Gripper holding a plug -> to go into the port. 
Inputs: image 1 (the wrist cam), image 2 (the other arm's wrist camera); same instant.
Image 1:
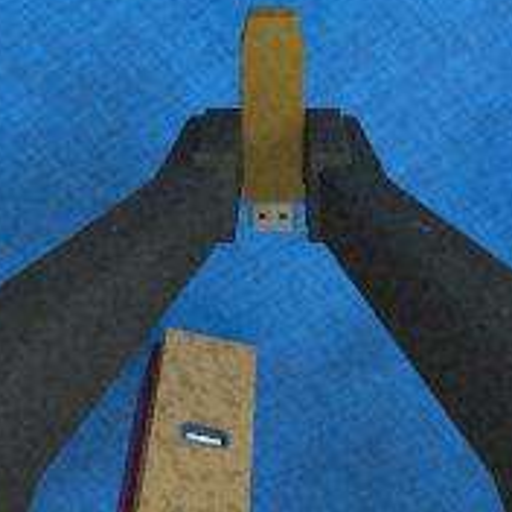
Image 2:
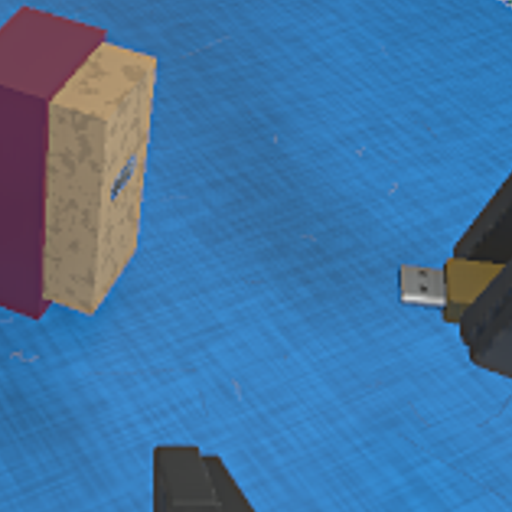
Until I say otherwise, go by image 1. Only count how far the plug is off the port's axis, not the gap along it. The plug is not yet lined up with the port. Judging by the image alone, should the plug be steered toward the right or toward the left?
Toward the right
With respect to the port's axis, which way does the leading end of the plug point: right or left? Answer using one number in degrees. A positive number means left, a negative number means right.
-16
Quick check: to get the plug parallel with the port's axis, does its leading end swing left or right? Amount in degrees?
left, 16 deg
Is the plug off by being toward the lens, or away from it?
Away from the lens, 3.2 mm.
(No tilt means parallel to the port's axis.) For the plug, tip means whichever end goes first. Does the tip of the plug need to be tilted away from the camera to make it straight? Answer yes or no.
no
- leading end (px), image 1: x=272, y=227
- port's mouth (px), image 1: x=204, y=435
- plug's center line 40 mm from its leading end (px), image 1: x=272, y=24
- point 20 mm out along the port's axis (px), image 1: x=231, y=361
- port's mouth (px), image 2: x=123, y=177
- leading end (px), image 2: x=400, y=283
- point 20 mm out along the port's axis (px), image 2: x=232, y=213
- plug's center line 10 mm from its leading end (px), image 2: x=462, y=292
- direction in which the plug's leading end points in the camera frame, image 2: [-0.99, -0.13, 0.10]
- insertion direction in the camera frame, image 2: [-0.90, -0.34, 0.27]
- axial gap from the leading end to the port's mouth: 49.2 mm
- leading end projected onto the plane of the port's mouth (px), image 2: x=123, y=190
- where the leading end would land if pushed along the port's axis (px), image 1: x=203, y=420
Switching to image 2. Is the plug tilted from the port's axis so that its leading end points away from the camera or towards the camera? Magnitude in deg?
towards, 12 deg
